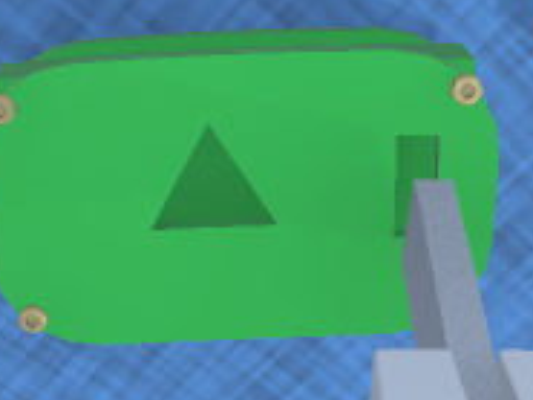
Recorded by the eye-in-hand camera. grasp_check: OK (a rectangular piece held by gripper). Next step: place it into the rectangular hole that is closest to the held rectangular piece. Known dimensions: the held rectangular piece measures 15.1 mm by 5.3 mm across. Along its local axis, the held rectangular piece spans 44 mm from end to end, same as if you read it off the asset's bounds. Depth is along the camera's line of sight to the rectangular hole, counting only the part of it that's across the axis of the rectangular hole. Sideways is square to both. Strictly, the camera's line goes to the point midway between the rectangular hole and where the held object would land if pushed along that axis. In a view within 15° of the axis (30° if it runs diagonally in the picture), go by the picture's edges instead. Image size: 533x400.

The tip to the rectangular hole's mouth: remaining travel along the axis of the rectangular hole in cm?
0.56 cm
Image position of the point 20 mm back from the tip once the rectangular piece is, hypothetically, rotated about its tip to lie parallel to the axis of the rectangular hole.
(453, 288)
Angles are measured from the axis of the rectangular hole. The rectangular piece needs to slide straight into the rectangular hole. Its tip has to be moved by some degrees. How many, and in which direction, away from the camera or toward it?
16 degrees, away from the camera.
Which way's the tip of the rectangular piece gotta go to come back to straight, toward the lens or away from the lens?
Away
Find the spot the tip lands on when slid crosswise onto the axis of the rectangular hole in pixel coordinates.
(422, 202)
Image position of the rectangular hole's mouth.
(416, 187)
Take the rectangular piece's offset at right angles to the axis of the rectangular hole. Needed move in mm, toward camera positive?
2.9 mm
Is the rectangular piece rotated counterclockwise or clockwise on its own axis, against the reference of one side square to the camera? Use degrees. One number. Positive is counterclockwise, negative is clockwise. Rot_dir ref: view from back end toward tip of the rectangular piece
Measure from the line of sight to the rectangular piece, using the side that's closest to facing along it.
-17
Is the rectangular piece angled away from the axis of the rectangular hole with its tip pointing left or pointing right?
Right
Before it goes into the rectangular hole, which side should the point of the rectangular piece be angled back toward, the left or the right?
It should be angled back toward the left.
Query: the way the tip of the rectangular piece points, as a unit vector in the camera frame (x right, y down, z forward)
[0.00, -0.78, 0.62]
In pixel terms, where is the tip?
(426, 221)
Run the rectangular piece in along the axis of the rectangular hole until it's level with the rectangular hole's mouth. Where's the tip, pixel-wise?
(419, 205)
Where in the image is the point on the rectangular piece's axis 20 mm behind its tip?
(446, 325)
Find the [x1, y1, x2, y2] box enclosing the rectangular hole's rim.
[393, 135, 439, 237]
